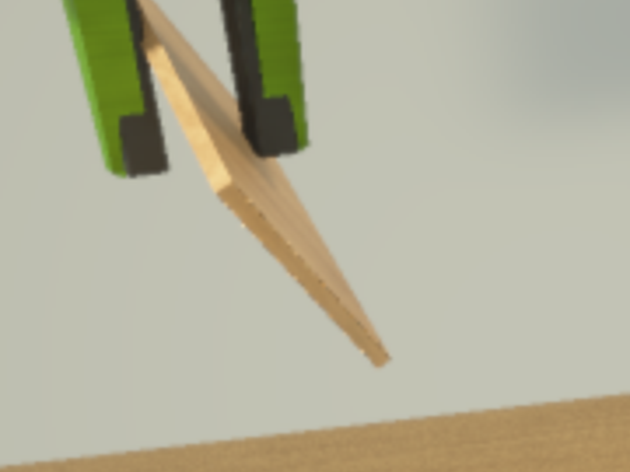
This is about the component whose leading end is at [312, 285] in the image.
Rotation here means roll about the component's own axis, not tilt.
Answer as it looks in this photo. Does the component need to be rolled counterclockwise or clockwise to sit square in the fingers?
Clockwise
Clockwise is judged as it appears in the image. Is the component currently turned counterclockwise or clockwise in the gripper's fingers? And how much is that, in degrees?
Counterclockwise, 31 degrees
